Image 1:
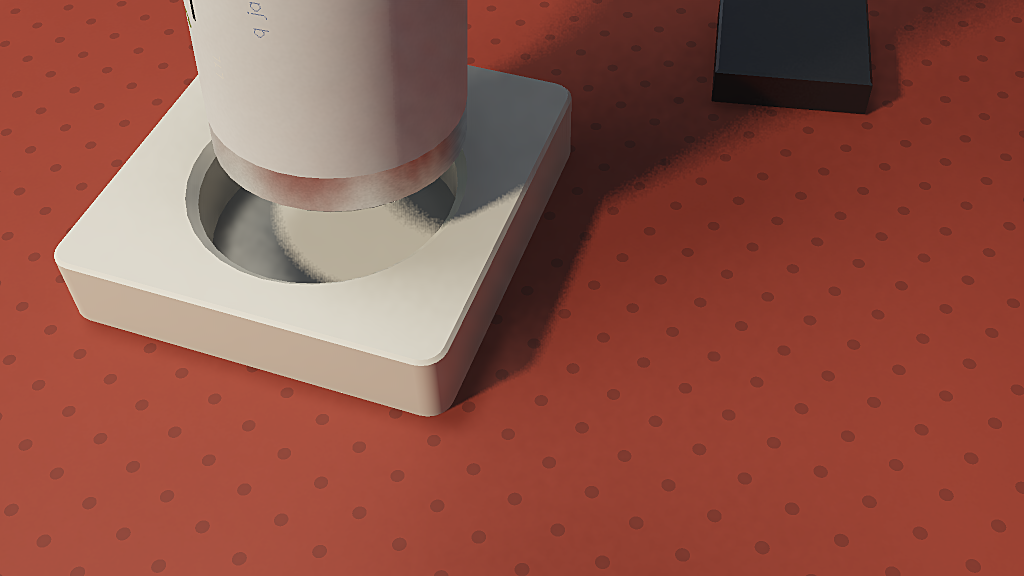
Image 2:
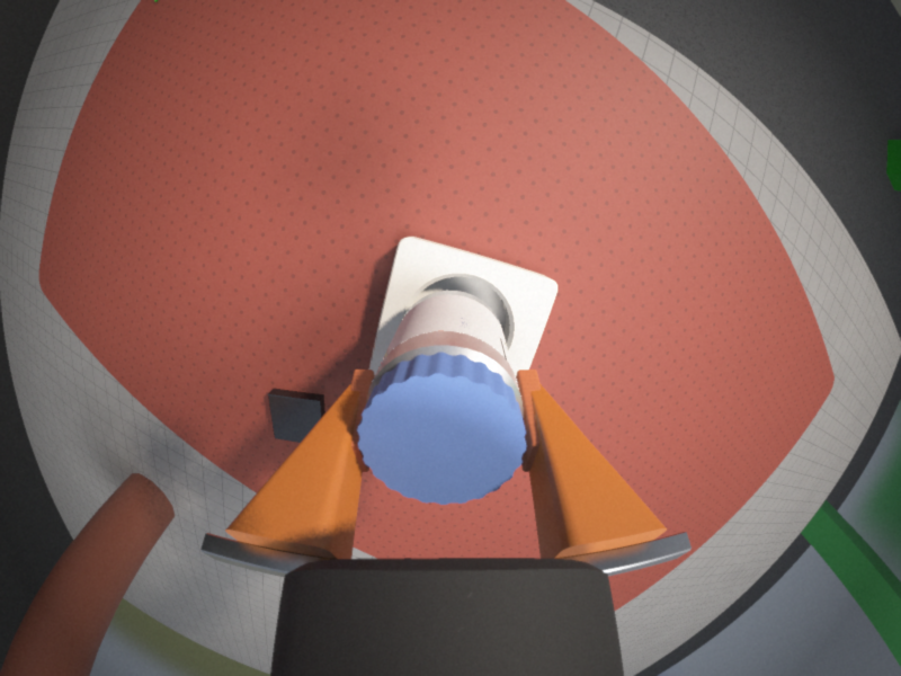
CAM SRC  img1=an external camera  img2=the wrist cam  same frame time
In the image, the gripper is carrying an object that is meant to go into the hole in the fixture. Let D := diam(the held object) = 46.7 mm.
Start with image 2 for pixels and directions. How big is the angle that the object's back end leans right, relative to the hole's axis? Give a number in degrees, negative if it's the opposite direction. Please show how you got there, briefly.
Leading end at [450, 339]
50 mm back along its center line: [445, 398]
If it were straight, that would be at [452, 390]
The difference has a component of 8.1 px left
At about 3.15 px/mm, that's 8.1 / 3.15 = 2.6 mm
Its back end leans asin(2.6 / 50) = 3° that way, so its leading end points right
Answer: -3
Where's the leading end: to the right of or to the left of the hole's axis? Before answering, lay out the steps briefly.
Leading end at [450, 339], hole at [458, 329]
Gap along the axis ≈ 9.7 mm
Pushed straight in, it lands at [450, 333]
Its miss has a component of 8.4 px left
Scale that way ≈ 2.11 px/mm
Offset = 8.4 / 2.11 = 4.0 mm
Answer: left
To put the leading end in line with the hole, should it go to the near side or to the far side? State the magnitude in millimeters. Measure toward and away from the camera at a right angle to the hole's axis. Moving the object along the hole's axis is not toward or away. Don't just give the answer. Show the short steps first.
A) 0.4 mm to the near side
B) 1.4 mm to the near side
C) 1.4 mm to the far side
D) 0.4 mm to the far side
Image 2: leading end at [450, 339], hole at [458, 329]
Image 1: leading end at [341, 134], hole at [327, 178]
Let g be the gap along the axis, d the offset away from image 2's camera, and s the offset to the right in image 2
s ≈ -4.0 mm
In image 2 it looks 4.1 mm out along the axis: 0.3 g + 0.95 d + 0.04 s = 4.1
In image 1 it looks 7.5 mm out along the axis: 0.73 g + 0.67 d + 0.15 s = 7.5
Solving: g = 9.8 mm, d = 1.4 mm
Answer: B
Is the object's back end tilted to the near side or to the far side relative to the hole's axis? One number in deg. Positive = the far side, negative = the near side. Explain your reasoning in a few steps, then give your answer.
If it were straight, the object would be seen about 19° from end-on
It's seen about 22° from end-on
Its back end leans 22 - 19 = 3° to the far side, so its leading end points to the near side
Answer: 3
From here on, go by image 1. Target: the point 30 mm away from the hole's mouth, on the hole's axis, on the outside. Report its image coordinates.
[302, 52]
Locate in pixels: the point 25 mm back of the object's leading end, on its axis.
[330, 19]
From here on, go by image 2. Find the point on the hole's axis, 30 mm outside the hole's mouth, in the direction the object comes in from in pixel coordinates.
[461, 352]
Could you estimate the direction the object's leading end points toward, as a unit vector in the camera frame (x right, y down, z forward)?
[0.03, -0.37, 0.93]
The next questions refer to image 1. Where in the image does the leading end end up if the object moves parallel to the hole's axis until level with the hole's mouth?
[348, 172]
